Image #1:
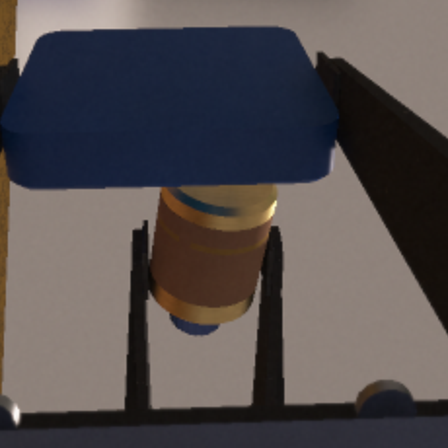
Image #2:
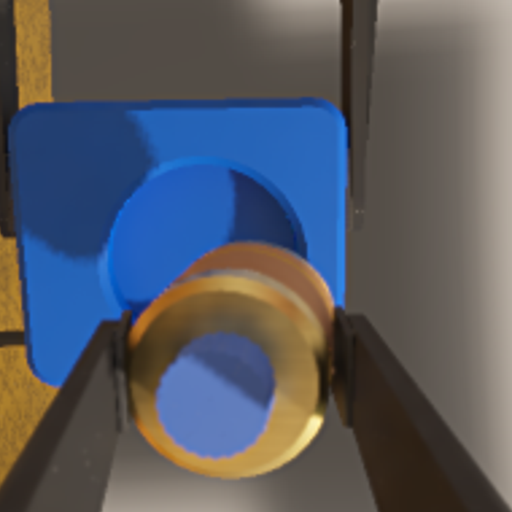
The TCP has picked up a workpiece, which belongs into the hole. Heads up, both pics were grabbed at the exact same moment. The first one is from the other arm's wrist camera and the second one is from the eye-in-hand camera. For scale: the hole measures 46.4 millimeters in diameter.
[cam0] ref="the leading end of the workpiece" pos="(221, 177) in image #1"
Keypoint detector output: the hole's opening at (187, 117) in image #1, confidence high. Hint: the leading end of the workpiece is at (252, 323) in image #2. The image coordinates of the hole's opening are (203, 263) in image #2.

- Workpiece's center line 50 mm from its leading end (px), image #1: (197, 300)
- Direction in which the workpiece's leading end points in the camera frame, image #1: [0.13, -0.90, -0.42]
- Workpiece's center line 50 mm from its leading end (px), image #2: (219, 392)
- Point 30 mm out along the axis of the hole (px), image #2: (200, 286)
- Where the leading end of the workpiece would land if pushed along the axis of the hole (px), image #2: (249, 299)
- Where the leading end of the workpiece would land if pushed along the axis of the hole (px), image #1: (222, 103)

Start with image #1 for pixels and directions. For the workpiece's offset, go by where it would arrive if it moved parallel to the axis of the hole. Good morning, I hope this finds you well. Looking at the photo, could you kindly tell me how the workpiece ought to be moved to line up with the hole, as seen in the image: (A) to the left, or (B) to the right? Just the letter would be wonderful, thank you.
A

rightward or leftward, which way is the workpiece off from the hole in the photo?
rightward

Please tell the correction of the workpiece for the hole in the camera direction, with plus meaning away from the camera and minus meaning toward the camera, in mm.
-9.7 mm

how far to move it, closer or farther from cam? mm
closer, 9.7 mm

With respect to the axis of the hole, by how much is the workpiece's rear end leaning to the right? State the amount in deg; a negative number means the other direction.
-8

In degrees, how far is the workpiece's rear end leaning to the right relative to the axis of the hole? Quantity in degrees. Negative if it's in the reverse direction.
-8

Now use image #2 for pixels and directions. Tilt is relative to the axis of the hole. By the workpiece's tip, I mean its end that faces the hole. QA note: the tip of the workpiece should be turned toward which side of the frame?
Left

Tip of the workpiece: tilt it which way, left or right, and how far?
8° to the left
